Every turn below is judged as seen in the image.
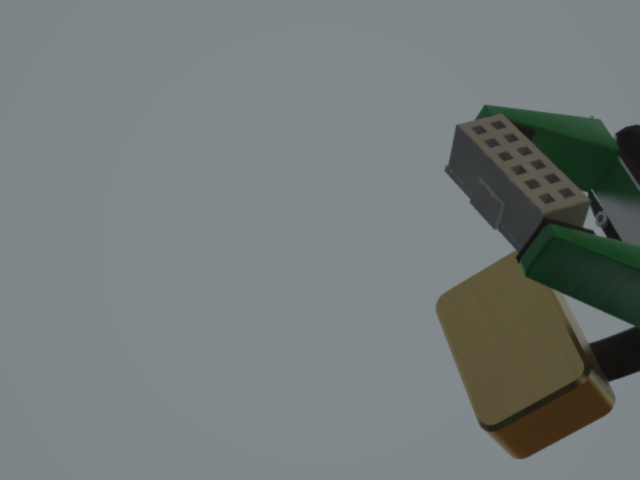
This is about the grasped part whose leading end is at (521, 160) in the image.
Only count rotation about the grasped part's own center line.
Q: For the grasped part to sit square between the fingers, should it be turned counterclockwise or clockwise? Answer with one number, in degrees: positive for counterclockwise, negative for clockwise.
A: -15.9
